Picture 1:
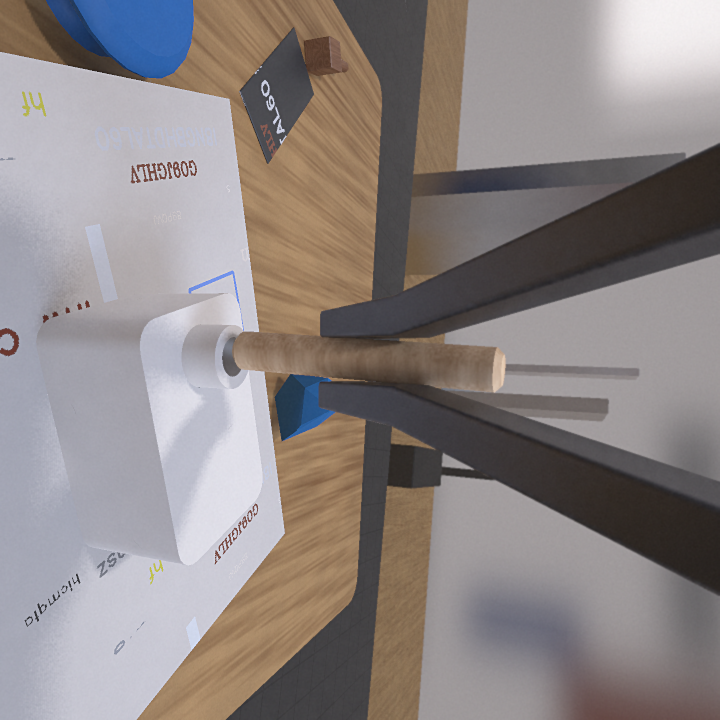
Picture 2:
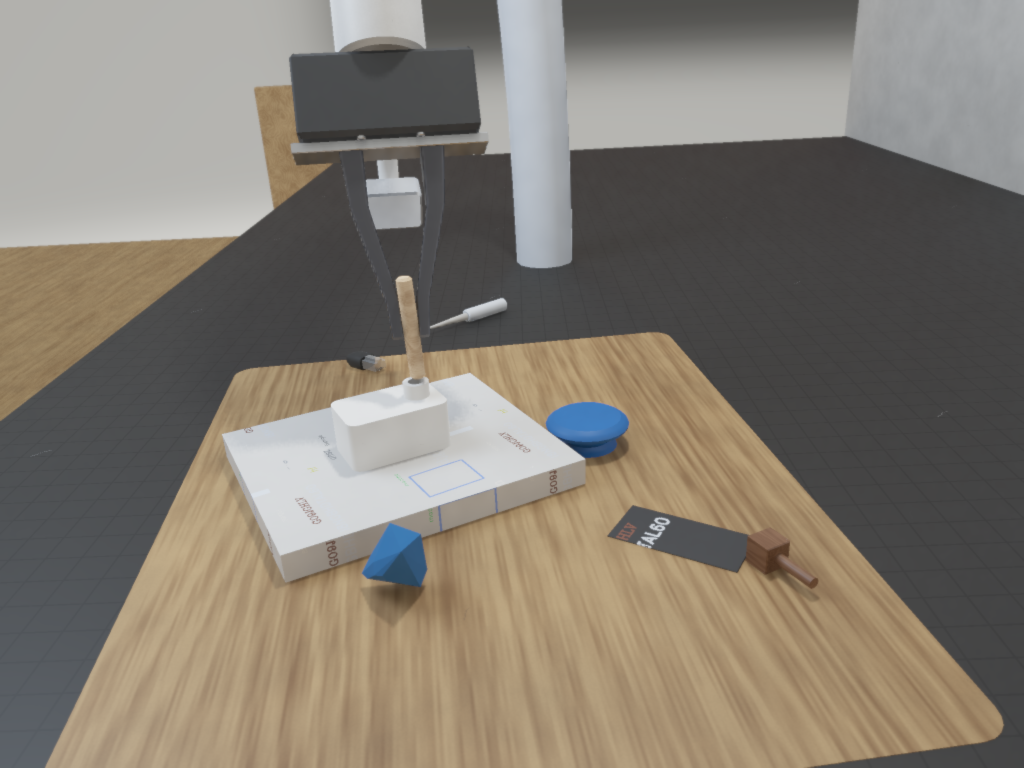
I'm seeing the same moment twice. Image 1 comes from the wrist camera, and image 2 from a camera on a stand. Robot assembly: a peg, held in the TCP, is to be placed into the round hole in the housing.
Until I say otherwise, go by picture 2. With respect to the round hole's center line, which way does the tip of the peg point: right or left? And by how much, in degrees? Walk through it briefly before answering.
Tip at (418, 377)
50 mm back along its center line: (406, 297)
If it were straight, that would be at (409, 297)
The difference has a component of 3.5 px left
At about 1.75 px/mm, that's 3.5 / 1.75 = 2.0 mm
Its rear end leans asin(2.0 / 50) = 2° that way, so its tip points right
So: Right, 2°
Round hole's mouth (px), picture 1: (233, 356)
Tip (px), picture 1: (239, 350)
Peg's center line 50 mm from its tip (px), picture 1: (444, 365)
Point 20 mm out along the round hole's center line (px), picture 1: (308, 359)
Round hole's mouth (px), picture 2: (415, 381)
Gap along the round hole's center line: 2.0 mm
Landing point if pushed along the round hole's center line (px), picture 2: (418, 380)
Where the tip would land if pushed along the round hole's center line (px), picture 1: (232, 349)
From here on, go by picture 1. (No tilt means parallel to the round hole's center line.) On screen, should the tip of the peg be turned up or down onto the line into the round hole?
down
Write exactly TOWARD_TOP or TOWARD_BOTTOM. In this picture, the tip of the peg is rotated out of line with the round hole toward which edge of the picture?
TOWARD_TOP
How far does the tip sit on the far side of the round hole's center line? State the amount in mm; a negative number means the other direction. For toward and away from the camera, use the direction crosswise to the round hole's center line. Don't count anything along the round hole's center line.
-0.5
